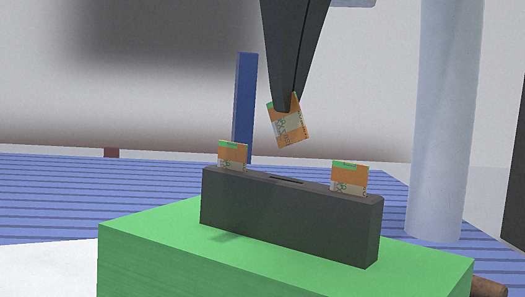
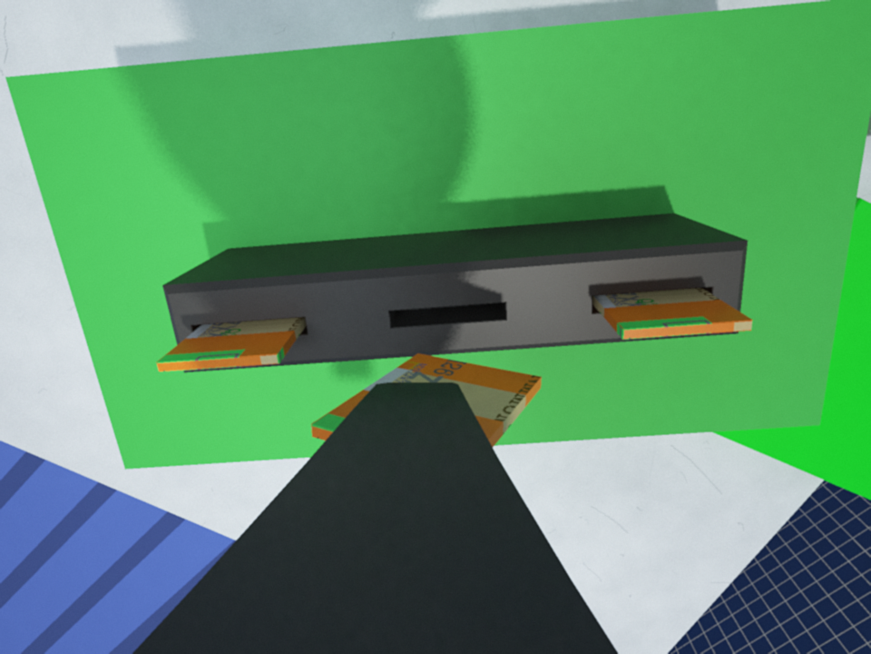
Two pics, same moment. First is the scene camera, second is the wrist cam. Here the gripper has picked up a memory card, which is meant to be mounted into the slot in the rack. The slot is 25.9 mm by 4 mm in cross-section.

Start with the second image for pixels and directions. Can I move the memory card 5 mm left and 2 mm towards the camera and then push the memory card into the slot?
No. Tilt the memory card's tail end 26° right and 4° away from the camera, pivoting on its leading end. Roll it 5° counterclockwise, as seen from its tail end. Then make that move, and guide it straight in.
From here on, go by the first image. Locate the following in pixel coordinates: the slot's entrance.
(285, 179)
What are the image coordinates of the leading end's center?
(293, 143)
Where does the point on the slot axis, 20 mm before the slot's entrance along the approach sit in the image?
(288, 150)
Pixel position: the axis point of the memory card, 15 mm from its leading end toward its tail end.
(287, 121)
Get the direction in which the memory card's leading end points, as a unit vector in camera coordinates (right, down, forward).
[0.27, 0.95, -0.13]
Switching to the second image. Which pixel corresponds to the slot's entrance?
(447, 315)
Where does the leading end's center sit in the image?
(476, 369)
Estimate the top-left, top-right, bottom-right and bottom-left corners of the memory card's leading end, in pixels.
(418, 353), (541, 376), (541, 387), (418, 363)
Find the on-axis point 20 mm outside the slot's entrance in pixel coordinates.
(448, 348)
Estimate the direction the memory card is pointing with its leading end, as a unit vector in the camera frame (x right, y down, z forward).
[0.45, -0.28, 0.85]
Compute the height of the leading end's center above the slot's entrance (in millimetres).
26
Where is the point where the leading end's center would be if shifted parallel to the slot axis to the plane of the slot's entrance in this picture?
(470, 322)
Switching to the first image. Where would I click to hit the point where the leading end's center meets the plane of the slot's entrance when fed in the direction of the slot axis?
(290, 181)
